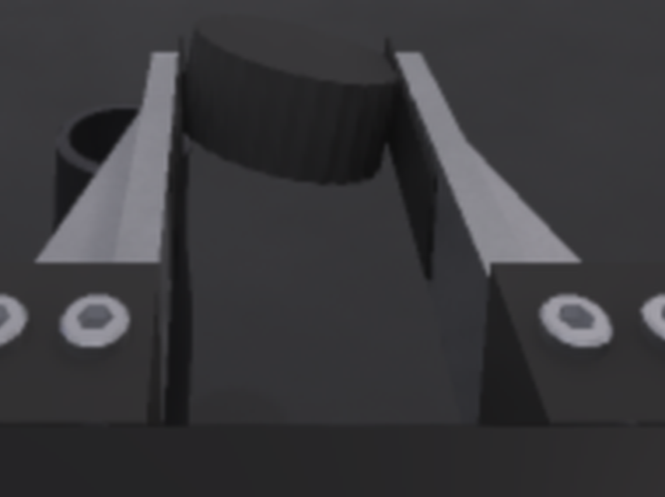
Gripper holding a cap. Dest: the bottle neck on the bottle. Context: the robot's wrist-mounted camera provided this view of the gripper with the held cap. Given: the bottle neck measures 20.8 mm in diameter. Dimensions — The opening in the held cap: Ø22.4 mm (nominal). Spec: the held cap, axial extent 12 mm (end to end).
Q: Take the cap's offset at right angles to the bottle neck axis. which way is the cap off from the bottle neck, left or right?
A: right
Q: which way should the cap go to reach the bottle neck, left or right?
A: left
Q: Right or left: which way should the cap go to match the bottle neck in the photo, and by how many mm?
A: Left, 21.7 mm
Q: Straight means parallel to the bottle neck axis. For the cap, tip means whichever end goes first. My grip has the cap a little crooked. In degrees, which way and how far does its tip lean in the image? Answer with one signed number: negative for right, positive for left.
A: 9°
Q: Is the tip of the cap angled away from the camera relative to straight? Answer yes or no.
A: no
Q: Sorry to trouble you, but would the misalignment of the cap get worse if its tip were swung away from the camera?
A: No
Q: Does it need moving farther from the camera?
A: Yes.
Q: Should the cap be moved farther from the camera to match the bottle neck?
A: Yes
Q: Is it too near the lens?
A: Yes
